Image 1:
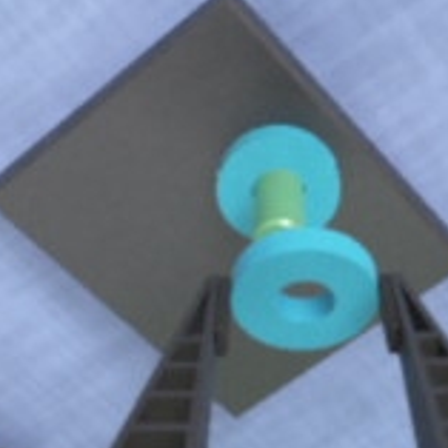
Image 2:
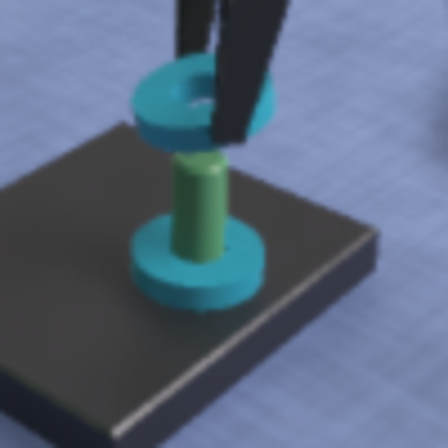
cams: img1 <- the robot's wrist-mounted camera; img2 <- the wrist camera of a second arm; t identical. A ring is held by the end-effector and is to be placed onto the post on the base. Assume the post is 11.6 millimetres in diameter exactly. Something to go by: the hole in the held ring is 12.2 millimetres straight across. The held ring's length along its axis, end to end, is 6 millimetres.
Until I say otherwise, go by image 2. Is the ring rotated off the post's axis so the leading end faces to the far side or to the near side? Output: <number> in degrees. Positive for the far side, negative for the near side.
3

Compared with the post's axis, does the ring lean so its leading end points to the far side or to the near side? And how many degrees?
far side, 3°

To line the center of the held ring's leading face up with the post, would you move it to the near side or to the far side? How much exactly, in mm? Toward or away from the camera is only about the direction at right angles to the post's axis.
far side, 4.7 mm

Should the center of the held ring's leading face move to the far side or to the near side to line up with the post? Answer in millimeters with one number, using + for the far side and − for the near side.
4.7

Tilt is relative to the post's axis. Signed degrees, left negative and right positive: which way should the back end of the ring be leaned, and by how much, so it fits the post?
+12°
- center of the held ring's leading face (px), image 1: [303, 278]
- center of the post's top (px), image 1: [279, 244]
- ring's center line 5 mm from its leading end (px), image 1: [304, 297]
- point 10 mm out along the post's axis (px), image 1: [279, 271]
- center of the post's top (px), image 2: [200, 156]
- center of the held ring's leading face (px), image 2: [206, 114]
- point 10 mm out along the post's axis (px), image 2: [201, 114]
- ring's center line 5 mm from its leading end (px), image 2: [201, 93]
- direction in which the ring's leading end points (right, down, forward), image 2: [0.21, 0.87, 0.44]
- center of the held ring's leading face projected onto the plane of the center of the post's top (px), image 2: [204, 167]
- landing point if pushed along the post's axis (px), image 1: [301, 244]
